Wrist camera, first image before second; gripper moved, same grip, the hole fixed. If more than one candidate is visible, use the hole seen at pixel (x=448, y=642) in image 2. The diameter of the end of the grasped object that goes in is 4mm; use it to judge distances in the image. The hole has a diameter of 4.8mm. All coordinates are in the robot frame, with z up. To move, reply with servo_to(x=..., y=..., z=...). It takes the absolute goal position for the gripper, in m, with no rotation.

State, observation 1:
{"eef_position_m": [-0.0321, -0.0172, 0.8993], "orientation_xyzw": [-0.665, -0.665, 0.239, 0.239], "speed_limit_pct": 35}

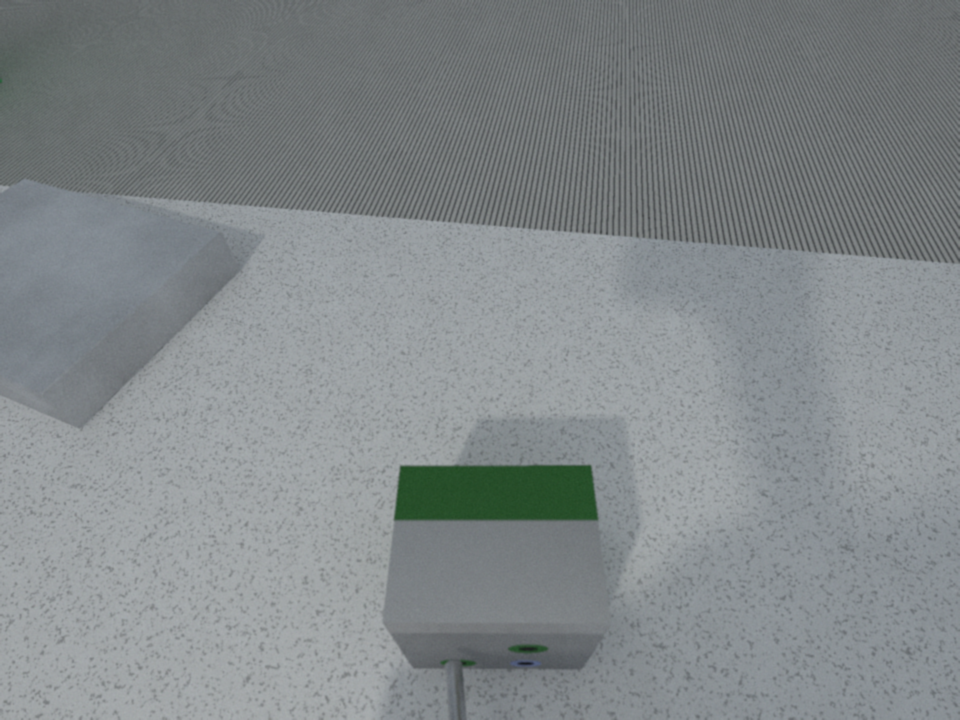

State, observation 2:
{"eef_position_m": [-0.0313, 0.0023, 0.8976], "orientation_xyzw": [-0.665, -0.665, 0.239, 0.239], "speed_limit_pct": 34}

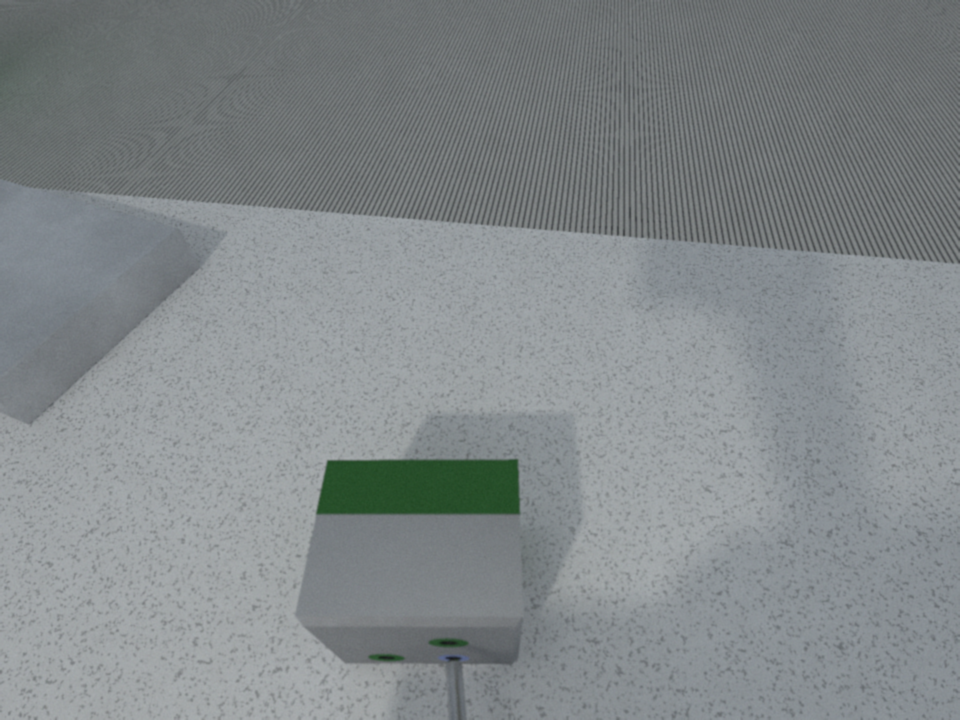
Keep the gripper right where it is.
servo_to(x=-0.0313, y=0.0023, z=0.8976)
